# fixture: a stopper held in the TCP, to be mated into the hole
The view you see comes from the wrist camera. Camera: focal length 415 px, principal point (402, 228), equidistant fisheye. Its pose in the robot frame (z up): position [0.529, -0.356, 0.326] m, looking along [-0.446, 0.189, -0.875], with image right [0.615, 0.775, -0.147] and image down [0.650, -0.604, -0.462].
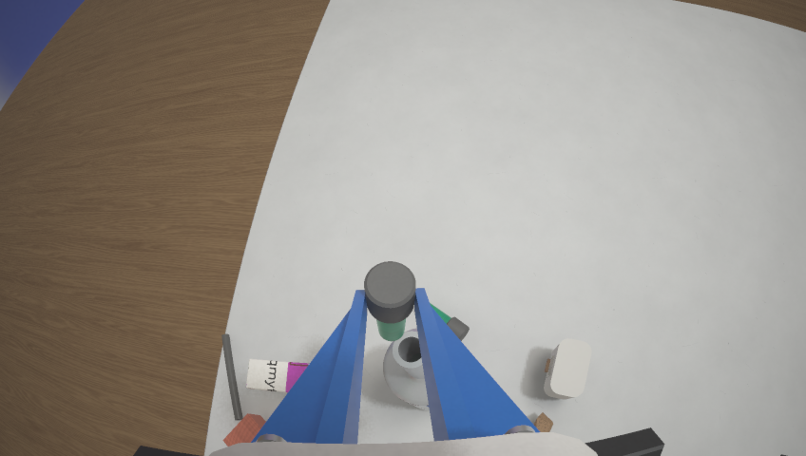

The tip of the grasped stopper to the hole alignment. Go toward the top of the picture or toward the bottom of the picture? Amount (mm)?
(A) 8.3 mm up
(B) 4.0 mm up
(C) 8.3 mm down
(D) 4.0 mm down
D

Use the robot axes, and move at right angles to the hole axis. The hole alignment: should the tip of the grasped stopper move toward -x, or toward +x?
+x

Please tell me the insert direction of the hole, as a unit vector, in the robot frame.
[0.00, 0.00, -1.00]

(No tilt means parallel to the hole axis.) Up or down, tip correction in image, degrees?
Up 6.0°

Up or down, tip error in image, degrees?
Down 6.0°

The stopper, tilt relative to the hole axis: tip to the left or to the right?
Left

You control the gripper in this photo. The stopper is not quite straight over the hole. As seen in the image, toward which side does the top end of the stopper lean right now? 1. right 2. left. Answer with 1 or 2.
1

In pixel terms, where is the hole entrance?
(411, 349)

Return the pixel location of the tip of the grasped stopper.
(391, 328)

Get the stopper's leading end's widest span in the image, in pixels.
26 px

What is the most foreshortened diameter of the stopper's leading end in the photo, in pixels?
24 px

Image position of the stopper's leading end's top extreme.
(391, 316)

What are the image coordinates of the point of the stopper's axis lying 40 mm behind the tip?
(390, 286)

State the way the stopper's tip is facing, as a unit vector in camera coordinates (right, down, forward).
[-0.01, 0.56, 0.83]

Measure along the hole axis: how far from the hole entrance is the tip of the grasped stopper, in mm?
Hard to tell from nearly end-on: roughly 22 to 42 mm. A look from the side would settle it.

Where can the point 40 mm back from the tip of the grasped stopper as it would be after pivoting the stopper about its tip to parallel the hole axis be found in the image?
(369, 298)

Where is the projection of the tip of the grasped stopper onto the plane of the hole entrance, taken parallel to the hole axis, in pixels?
(400, 341)
